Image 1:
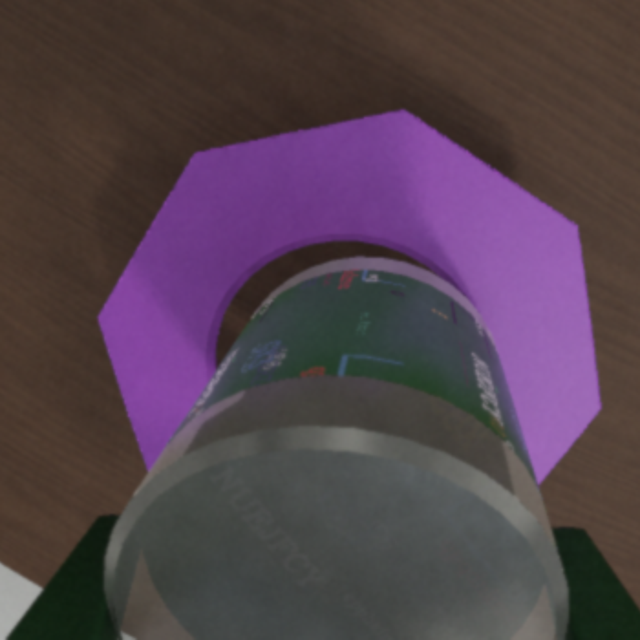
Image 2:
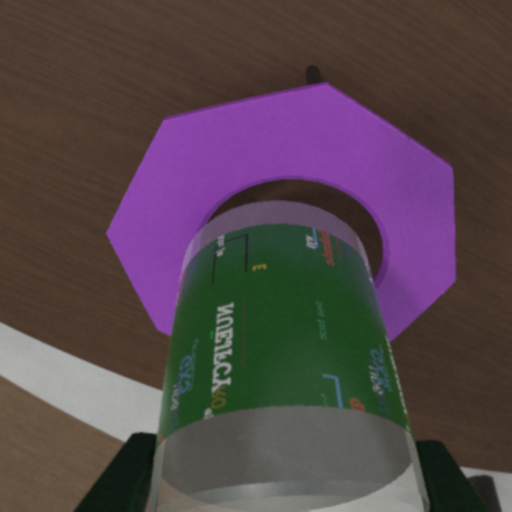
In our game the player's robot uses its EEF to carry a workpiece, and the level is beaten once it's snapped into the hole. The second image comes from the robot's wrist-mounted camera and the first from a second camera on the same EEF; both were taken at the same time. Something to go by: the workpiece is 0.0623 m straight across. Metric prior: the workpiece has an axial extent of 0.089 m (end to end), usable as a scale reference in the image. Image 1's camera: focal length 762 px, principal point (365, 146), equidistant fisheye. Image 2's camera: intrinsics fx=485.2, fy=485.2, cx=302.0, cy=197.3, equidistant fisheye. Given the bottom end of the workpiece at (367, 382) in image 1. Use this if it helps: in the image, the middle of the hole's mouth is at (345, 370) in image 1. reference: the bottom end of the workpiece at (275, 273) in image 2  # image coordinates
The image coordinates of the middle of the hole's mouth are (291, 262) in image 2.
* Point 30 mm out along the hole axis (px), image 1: (340, 428)
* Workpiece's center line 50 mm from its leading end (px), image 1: (351, 491)
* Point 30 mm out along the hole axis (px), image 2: (292, 325)
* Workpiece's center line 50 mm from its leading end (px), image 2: (281, 399)
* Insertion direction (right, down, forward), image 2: [-0.03, -0.52, 0.85]
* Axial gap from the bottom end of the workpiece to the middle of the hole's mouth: 6 mm
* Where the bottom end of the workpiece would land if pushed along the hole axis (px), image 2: (275, 261)
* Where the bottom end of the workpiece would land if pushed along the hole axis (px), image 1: (368, 372)
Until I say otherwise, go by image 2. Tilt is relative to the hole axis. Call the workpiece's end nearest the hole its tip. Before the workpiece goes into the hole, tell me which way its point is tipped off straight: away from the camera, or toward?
Toward
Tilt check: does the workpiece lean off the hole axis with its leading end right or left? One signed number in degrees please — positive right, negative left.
-3
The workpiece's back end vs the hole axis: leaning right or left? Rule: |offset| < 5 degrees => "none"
none
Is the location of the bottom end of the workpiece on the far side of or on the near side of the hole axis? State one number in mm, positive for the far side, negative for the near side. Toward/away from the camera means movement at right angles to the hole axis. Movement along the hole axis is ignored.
0
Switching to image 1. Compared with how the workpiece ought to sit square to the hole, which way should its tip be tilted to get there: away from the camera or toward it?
Toward it
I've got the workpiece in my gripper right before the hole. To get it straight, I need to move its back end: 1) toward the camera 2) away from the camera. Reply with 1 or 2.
2
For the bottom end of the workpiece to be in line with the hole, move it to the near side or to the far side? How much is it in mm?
0 mm
